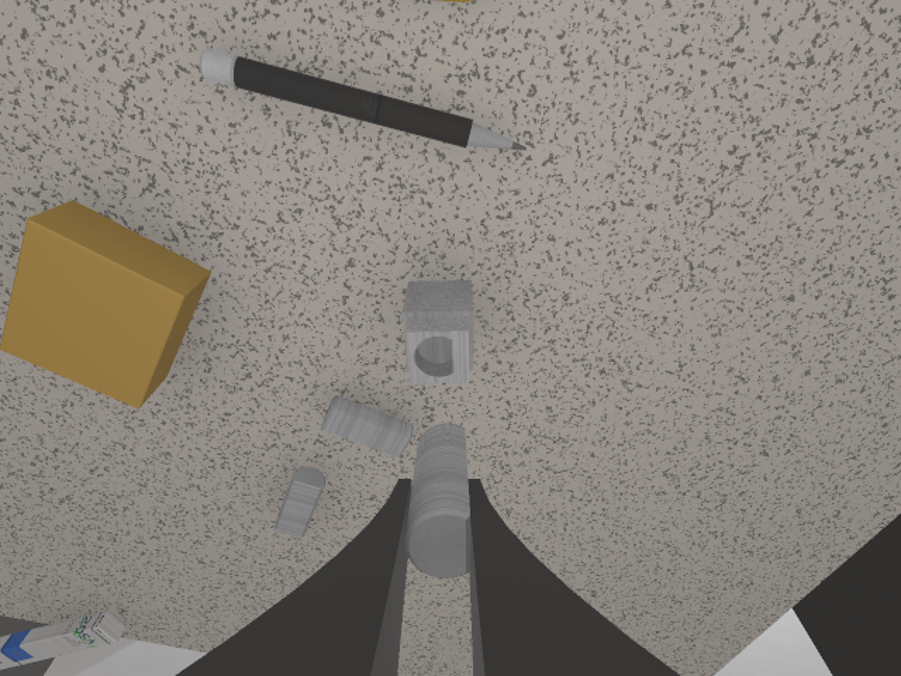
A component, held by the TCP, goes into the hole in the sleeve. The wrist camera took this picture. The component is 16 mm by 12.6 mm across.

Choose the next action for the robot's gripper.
Tilt the component's rear end 13.8 deg away from the camera, pivoting on its tip. Shift the component 3.6 mm left. Then slide it straight in.

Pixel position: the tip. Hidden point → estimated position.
[447, 449]

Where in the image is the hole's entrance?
[438, 358]

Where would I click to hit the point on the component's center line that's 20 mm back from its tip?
[446, 493]

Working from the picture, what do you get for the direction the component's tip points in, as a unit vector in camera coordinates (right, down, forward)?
[0.00, -0.28, 0.96]

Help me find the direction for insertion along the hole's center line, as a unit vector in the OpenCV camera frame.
[0.01, -0.50, 0.86]

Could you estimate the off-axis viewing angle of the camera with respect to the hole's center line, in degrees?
32.5

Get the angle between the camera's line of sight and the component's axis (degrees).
28.8

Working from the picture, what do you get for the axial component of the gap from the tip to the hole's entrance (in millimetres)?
44.6

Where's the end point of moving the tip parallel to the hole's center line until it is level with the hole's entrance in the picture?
[449, 358]
